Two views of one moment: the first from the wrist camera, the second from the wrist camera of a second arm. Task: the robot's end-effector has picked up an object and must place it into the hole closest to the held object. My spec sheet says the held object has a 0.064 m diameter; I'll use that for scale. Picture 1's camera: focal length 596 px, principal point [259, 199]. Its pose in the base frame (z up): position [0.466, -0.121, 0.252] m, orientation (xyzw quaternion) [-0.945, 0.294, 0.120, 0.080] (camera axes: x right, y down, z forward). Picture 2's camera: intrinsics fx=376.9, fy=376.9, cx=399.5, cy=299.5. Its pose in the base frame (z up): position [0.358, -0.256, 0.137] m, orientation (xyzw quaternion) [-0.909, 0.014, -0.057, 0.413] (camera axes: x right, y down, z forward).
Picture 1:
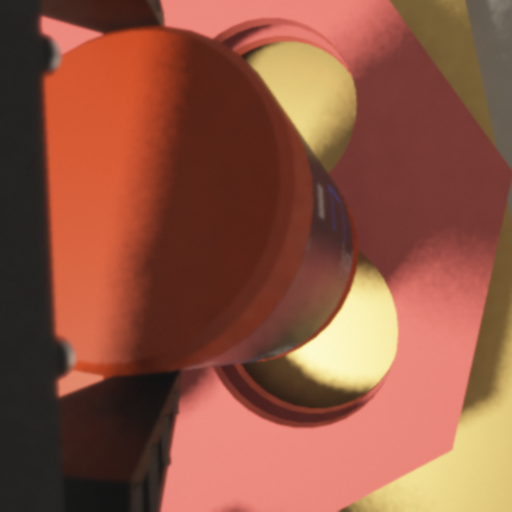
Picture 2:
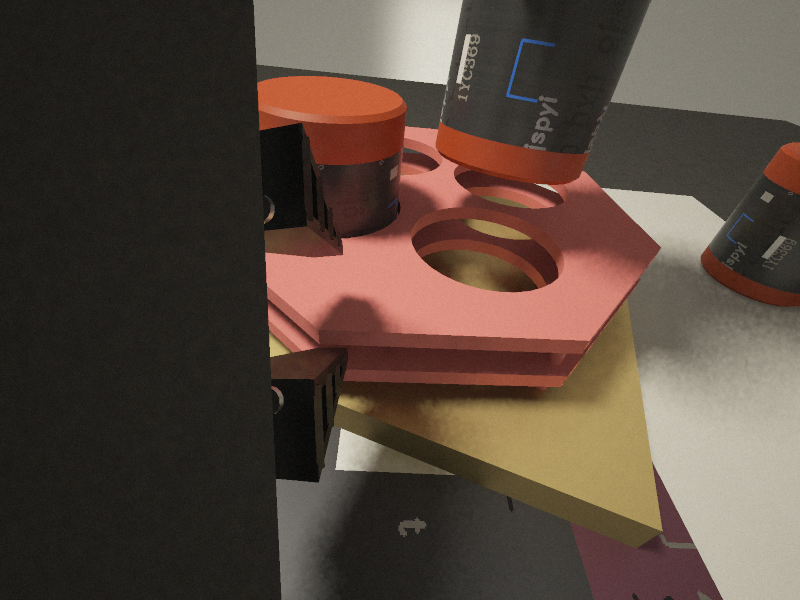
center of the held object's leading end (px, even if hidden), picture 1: [253, 251]
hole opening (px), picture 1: [296, 326]
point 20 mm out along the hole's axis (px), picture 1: [282, 334]
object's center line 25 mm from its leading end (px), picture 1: [225, 238]
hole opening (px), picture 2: [486, 243]
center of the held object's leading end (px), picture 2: [504, 162]
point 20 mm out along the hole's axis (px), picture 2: [498, 201]
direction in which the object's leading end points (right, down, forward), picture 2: [-0.15, 0.83, 0.54]
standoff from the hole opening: 27 mm
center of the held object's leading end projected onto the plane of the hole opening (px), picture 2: [489, 216]
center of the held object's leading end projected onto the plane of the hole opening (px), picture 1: [275, 251]
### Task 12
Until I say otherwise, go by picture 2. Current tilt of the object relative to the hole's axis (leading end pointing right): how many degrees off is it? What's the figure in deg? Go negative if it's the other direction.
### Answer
-1
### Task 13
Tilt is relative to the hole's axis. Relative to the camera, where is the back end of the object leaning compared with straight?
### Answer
Away from the camera
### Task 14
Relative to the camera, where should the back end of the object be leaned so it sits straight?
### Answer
Toward the camera
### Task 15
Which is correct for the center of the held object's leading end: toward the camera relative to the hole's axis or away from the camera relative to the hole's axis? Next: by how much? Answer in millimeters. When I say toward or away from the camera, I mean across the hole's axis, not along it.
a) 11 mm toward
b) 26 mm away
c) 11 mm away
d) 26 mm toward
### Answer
b
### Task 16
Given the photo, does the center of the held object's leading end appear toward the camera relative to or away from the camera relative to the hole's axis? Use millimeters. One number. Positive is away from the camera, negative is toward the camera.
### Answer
26
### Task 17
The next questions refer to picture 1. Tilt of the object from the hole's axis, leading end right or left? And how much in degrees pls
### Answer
1° right
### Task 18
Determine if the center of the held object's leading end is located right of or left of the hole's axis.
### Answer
left
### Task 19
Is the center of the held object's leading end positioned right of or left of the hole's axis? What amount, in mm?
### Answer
7 mm left
